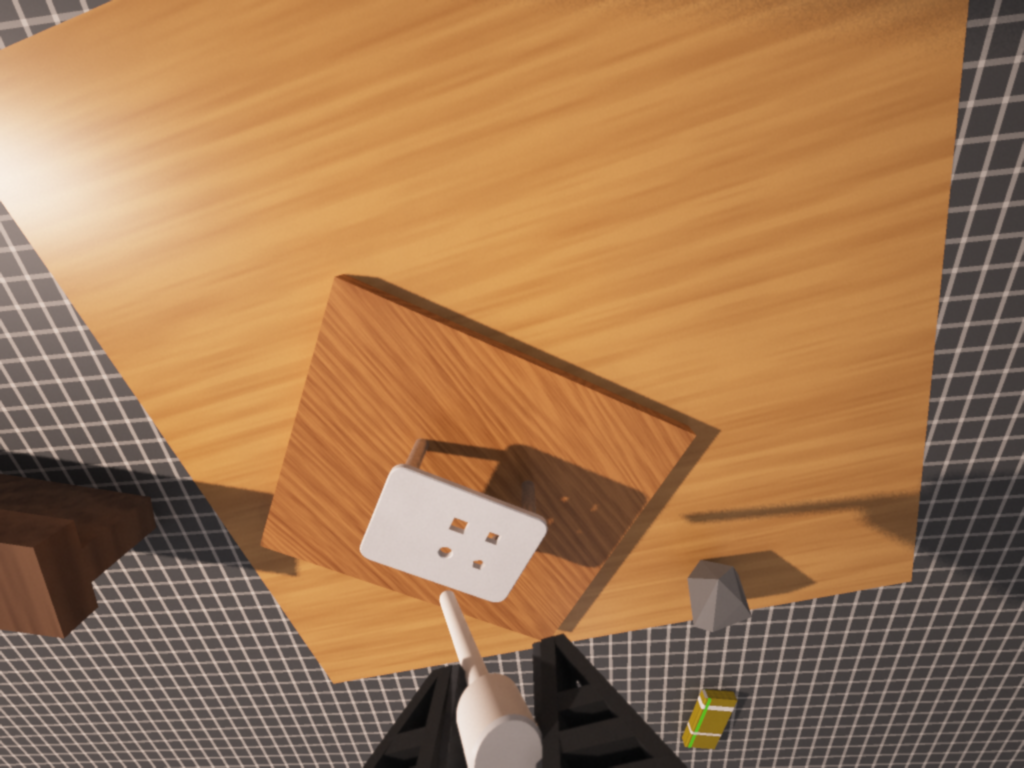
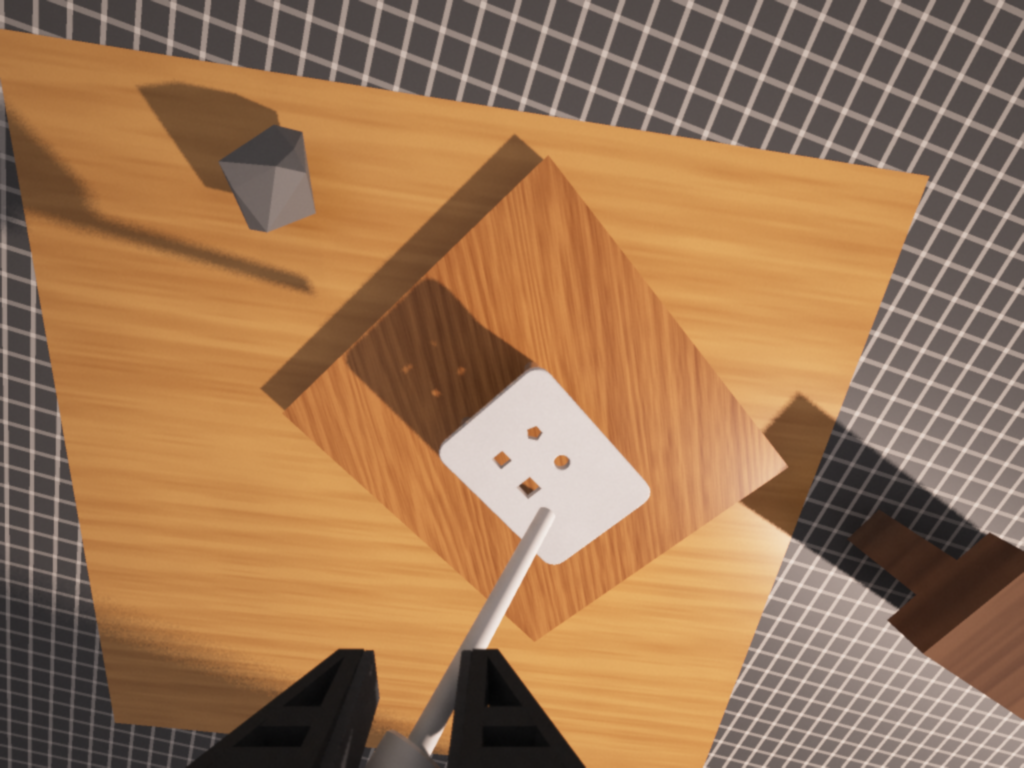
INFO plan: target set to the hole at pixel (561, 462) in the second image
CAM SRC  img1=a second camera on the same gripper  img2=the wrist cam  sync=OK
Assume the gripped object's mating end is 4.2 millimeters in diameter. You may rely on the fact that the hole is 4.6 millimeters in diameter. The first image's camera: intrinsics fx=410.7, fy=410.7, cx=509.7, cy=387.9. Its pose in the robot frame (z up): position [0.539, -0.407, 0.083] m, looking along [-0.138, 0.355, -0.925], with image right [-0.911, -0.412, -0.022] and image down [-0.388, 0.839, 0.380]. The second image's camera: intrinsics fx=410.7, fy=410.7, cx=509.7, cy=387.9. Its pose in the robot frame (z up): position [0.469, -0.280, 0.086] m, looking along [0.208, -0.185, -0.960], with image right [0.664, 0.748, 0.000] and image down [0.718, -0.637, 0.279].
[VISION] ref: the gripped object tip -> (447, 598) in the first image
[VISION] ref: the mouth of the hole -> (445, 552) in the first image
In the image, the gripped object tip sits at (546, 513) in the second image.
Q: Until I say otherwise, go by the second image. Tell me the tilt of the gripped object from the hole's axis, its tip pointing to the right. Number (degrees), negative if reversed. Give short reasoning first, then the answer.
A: Tip at (546, 513)
50 mm back along its center line: (412, 758)
If it were straight, that would be at (582, 749)
The difference has a component of 190.0 px to the left
At about 7.25 px/mm, that's 190.0 / 7.25 = 26.2 mm
Its tail end leans asin(26.2 / 50) = 32° that way, so its tip points to the right
Answer: +32
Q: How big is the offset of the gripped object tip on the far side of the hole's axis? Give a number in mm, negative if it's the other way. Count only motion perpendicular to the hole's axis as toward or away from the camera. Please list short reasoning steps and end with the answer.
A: The second image: tip at (546, 513), hole at (561, 462)
The first image: tip at (447, 598), hole at (445, 552)
Let g be the gap along the axis, d the offset away from the second image's camera, and s the offset to the right in the second image
s ≈ -6.4 mm
In the second image it looks 10.6 mm out along the axis: 0.46 g + 0.89 d + 0.05 s = 10.6
In the first image it looks 11.4 mm out along the axis: 0.71 g - 0.46 d + 0.54 s = 11.4
Solving: g = 21.6 mm, d = 1.1 mm
Answer: +1.1
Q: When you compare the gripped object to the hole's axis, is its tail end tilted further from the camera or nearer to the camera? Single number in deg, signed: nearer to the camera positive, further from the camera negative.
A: -14
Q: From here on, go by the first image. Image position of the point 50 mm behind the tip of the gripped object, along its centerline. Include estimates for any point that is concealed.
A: (490, 710)
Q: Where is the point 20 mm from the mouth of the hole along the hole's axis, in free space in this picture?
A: (433, 605)
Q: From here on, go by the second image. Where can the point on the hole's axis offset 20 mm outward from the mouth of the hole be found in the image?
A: (571, 500)
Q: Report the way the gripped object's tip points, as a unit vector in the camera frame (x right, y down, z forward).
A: [0.47, -0.53, 0.71]
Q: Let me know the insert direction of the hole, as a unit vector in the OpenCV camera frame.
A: [0.00, -0.28, 0.96]
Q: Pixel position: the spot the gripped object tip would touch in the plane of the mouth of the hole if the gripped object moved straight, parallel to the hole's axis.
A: (540, 470)
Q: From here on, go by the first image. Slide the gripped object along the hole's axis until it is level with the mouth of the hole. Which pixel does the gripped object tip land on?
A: (458, 541)
